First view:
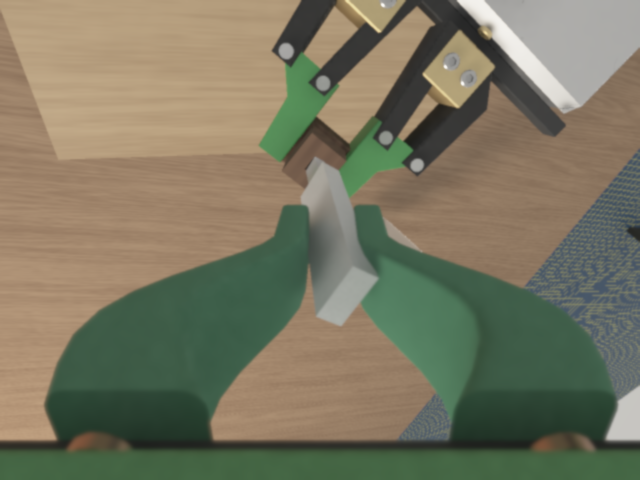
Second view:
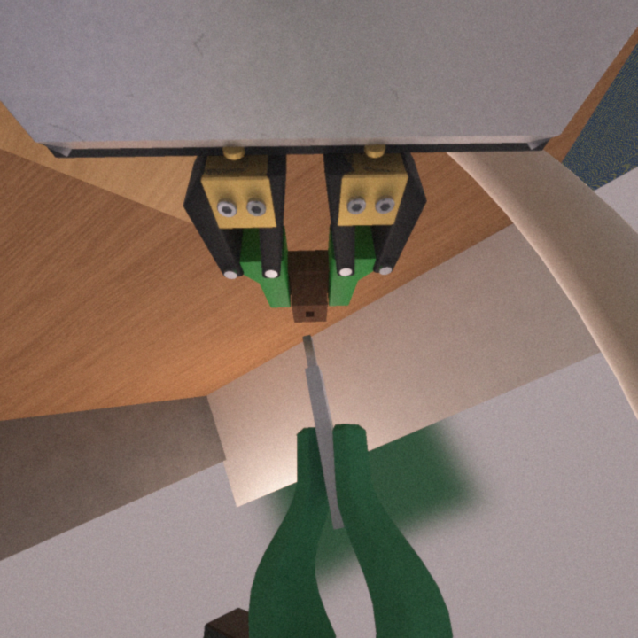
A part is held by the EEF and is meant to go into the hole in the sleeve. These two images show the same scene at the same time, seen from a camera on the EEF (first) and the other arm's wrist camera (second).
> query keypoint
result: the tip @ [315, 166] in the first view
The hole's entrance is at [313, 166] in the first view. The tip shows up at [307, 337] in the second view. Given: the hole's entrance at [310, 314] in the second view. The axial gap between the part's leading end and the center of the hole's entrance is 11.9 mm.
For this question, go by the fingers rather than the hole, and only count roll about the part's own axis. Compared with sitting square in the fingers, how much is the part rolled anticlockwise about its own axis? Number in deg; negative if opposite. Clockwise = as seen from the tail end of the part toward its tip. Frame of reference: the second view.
-32
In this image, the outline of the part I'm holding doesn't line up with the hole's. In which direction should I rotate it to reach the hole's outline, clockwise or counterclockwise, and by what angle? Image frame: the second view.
Clockwise, 8°.
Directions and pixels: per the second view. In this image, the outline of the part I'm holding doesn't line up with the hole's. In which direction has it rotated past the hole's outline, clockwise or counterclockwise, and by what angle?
Counterclockwise, 8°.
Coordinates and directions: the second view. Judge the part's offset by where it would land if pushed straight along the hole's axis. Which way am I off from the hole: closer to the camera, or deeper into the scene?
Closer to the camera.
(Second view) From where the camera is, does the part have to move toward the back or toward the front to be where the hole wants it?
back
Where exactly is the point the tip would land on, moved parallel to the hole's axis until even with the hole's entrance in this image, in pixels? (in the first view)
[316, 156]
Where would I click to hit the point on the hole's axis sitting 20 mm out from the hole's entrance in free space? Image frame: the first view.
[311, 184]
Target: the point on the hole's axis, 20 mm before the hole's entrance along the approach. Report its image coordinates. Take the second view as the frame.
[311, 359]
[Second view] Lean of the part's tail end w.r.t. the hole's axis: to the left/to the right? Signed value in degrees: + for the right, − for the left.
+9
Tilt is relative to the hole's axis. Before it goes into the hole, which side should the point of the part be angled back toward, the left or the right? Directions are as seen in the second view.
It should be angled back toward the right.
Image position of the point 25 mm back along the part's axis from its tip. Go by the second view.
[319, 399]
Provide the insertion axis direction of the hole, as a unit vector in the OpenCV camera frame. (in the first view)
[0.00, -0.42, 0.91]
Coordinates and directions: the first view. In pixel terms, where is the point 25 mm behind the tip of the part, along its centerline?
[323, 201]
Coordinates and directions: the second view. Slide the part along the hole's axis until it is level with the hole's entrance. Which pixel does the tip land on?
[306, 311]
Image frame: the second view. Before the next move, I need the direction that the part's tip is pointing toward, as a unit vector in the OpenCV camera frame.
[-0.19, -0.89, 0.41]
